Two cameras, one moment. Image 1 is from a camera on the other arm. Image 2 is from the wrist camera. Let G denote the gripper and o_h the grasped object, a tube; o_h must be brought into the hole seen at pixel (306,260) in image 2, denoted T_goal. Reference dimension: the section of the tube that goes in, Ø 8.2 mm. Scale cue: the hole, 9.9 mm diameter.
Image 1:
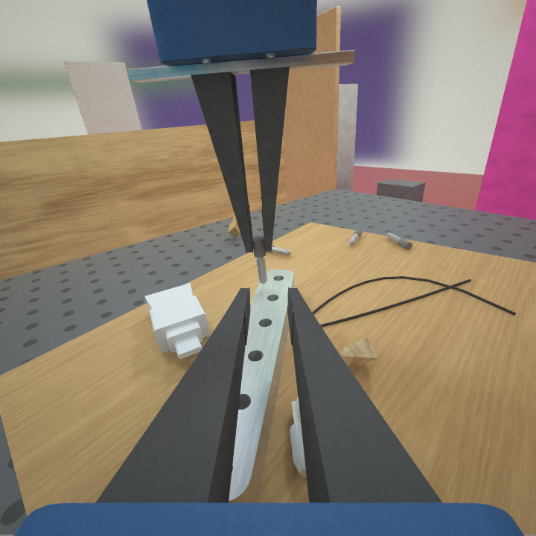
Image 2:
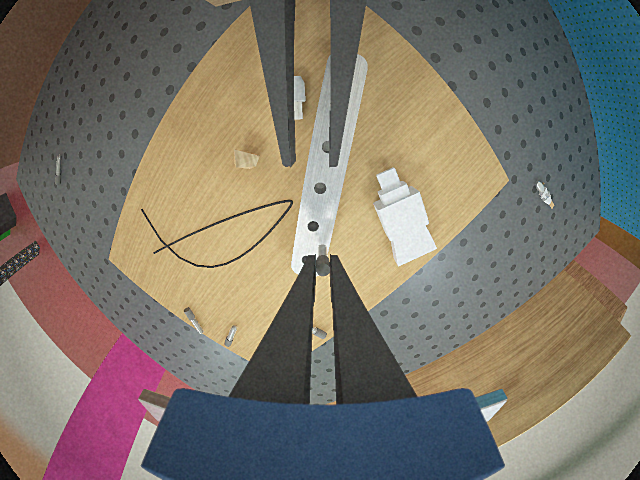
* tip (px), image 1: x=263, y=283
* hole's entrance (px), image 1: x=278, y=278
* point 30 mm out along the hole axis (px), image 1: x=276, y=249
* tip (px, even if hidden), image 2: x=322, y=246
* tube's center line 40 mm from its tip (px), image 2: x=322, y=267
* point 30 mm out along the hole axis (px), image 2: x=305, y=279
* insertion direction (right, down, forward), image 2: [-0.01, -0.43, 0.90]
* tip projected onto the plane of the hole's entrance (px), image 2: x=322, y=243
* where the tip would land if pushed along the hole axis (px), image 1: x=264, y=288

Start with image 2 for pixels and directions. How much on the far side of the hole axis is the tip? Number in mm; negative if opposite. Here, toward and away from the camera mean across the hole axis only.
-17.3

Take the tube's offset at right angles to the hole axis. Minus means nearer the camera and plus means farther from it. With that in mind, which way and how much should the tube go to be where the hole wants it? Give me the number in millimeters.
+17.3 mm

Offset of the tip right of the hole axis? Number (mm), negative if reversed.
+13.1

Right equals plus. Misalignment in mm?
13.1 mm

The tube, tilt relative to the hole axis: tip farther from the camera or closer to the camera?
farther

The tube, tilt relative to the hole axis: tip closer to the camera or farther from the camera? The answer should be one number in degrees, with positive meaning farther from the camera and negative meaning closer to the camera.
+6.0

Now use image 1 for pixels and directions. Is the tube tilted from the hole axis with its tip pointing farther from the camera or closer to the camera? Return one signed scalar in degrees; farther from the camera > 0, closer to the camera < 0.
+6.0

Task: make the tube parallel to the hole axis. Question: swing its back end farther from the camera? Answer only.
yes
